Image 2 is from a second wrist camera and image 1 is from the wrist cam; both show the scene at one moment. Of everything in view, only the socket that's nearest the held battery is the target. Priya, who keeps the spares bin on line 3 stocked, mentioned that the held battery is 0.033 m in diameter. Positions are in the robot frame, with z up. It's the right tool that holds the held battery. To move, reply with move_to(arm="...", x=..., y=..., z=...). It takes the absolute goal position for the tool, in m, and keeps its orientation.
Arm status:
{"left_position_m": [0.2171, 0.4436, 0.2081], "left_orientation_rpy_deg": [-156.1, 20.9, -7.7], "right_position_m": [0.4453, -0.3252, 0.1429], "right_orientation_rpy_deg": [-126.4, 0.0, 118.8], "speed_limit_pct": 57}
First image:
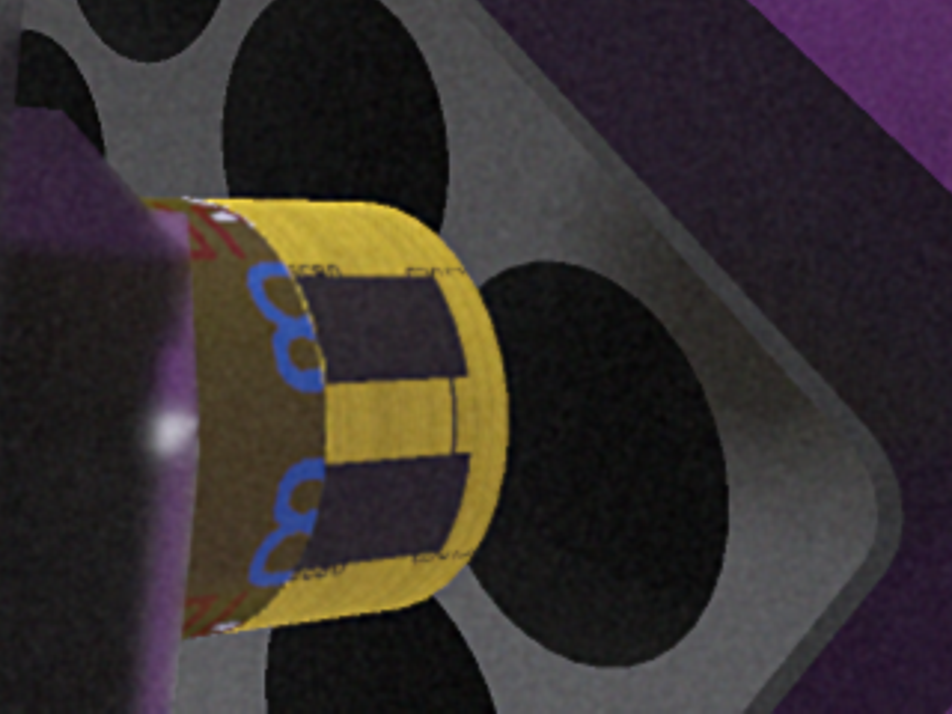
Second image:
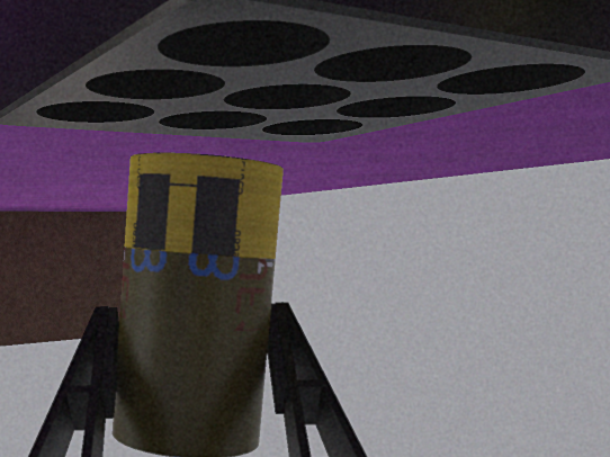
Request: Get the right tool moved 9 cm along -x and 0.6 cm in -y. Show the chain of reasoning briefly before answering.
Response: Now at [0.4453, -0.3252, 0.1429]
Move by [-0.0900, -0.0060, 0.0000]
x: 0.4453 - 0.0900 = 0.3553
y: -0.3252 - 0.0060 = -0.3312
z: 0.1429 + 0.0000 = 0.1429
Final answer: move_to(arm="right", x=0.3553, y=-0.3312, z=0.1429)
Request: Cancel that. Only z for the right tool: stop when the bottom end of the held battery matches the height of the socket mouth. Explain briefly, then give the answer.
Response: Now at [0.4453, -0.3252, 0.1429]
Move by [0.0000, 0.0000, -0.0233]
x: 0.4453 + 0.0000 = 0.4453
y: -0.3252 + 0.0000 = -0.3252
z: 0.1429 - 0.0233 = 0.1196
Final answer: move_to(arm="right", x=0.4453, y=-0.3252, z=0.1196)
